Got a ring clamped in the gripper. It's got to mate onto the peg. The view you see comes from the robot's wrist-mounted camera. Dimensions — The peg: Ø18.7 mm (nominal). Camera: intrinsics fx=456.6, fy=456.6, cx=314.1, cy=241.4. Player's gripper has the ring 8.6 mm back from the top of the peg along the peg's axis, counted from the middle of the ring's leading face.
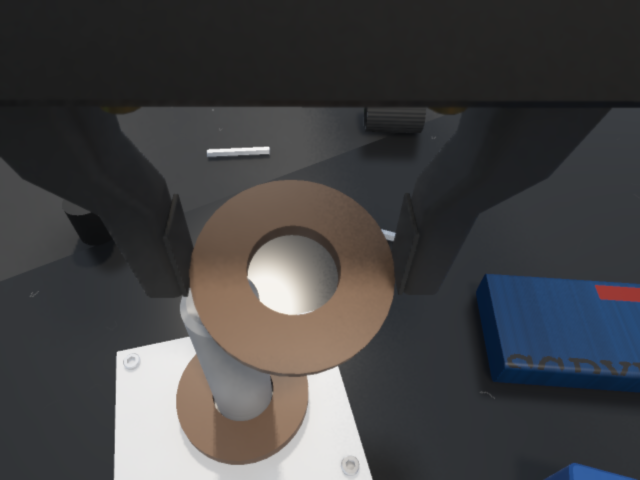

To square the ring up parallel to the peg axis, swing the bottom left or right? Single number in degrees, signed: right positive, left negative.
+1
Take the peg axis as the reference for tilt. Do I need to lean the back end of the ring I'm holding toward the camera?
No.
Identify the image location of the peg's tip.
(219, 298)
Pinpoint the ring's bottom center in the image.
(293, 276)
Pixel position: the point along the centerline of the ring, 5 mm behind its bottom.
(294, 268)
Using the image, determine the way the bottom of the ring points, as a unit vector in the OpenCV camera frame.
[-0.09, 0.40, 0.91]
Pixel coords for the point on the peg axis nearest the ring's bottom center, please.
(213, 277)
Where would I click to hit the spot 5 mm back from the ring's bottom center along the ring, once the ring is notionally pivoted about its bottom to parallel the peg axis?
(292, 262)
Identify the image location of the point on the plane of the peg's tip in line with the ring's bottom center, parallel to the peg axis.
(293, 297)
